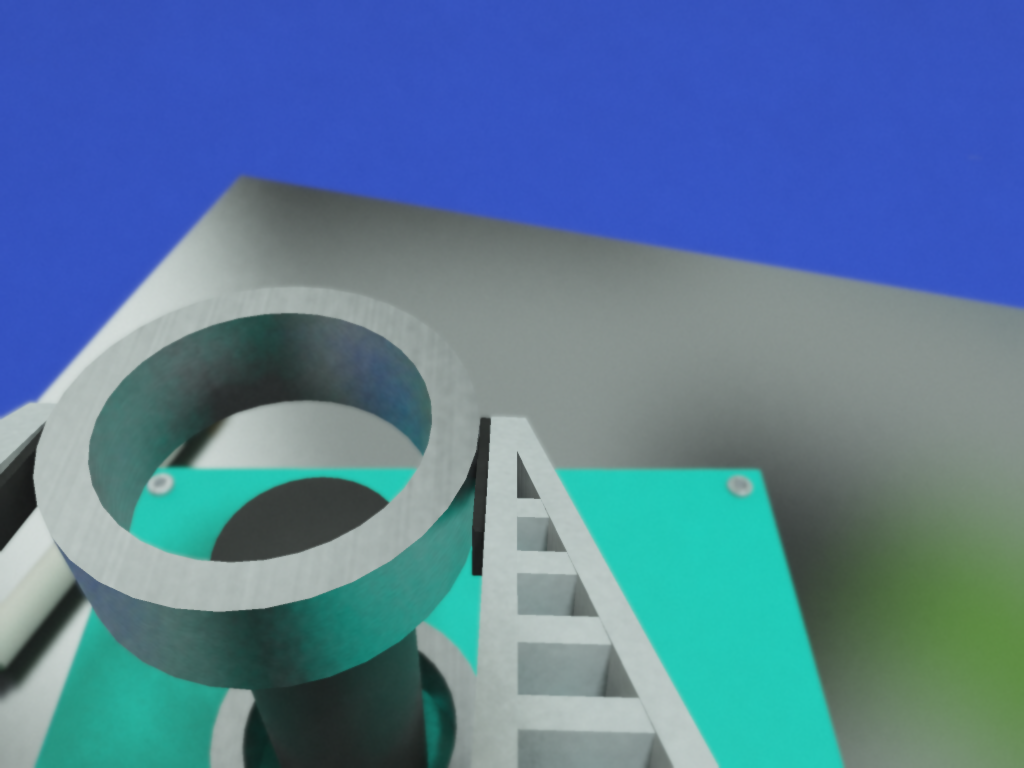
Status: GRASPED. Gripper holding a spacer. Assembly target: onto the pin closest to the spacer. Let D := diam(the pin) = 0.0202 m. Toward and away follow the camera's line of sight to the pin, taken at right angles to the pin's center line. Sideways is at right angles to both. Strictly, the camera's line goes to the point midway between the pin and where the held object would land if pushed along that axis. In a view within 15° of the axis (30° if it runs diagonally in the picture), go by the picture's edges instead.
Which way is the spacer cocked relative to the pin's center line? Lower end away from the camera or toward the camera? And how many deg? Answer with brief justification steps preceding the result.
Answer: Lower end at (286, 508)
10 mm back along its center line: (270, 440)
If it were straight, that would be at (269, 440)
The difference has a component of 0.1 px toward the camera
At about 8.19 px/mm, that's 0.1 / 8.19 = 0.0 mm
Its back end leans asin(0.0 / 10) = 0° that way
=> 0 deg

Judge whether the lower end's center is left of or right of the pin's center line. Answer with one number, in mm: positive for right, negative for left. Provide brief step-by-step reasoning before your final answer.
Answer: Lower end at (286, 508), pin at (309, 552)
Gap along the axis ≈ 7.4 mm
Pushed straight on, it lands at (297, 551)
Its miss has a component of 11.7 px left
Scale that way ≈ 10.05 px/mm
Offset = 11.7 / 10.05 = 1.2 mm
=> -1.2

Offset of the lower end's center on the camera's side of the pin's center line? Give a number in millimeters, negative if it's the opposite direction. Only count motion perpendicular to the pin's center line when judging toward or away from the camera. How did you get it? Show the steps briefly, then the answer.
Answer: Lower end at (286, 508), pin at (309, 552)
Gap along the axis ≈ 7.4 mm
Pushed straight on, it lands at (297, 551)
Its miss has a component of 4.6 px away from the camera
Scale that way ≈ 7.92 px/mm
Offset = 4.6 / 7.92 = 0.6 mm
=> -0.6

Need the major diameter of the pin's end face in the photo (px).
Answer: 202 px

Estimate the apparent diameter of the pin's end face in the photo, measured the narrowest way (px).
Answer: 160 px

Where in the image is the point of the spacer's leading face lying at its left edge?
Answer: (82, 561)

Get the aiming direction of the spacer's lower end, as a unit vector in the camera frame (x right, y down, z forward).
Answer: [-0.03, 0.71, 0.71]
